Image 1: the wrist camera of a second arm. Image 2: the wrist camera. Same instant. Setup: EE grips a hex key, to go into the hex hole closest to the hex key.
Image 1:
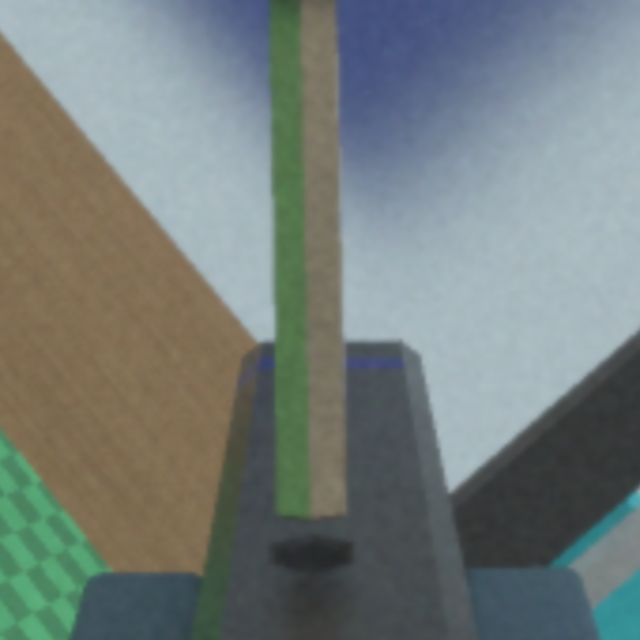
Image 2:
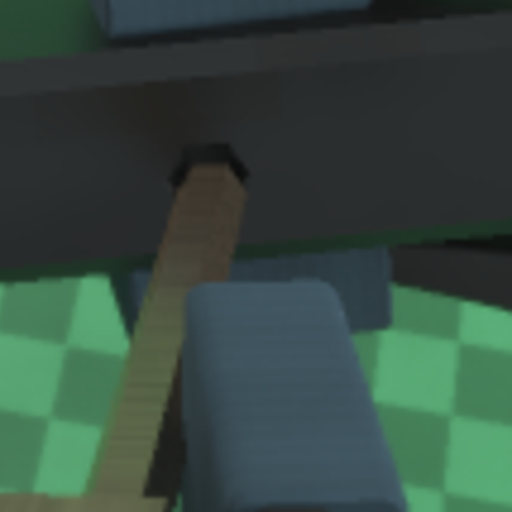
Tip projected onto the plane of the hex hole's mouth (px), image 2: (209, 179)
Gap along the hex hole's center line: 3.0 mm
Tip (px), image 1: (312, 515)
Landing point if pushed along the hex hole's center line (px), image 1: (313, 553)
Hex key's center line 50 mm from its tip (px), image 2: (129, 498)
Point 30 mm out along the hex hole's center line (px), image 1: (306, 156)
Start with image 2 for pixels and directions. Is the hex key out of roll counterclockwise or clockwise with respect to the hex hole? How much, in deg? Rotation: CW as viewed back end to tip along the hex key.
Clockwise, 2°
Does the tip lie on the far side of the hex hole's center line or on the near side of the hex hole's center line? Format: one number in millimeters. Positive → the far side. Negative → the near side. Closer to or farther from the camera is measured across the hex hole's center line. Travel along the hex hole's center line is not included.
-0.1
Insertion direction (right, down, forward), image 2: [-0.04, -0.14, 0.99]
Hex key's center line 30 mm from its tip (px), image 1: (305, 112)
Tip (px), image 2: (212, 191)
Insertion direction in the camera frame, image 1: [0.01, 0.99, 0.13]
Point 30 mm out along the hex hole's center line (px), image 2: (250, 326)
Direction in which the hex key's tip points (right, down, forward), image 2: [0.16, -0.17, 0.97]
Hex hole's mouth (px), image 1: (311, 553)
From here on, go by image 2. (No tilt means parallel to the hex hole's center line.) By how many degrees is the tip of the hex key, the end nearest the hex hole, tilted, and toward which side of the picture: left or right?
11° to the right
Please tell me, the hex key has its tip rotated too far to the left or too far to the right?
Too far to the right.
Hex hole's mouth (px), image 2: (209, 181)
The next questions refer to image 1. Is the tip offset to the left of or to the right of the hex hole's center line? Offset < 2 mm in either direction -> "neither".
neither
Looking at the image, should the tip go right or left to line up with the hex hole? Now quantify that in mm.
Left, 0.1 mm
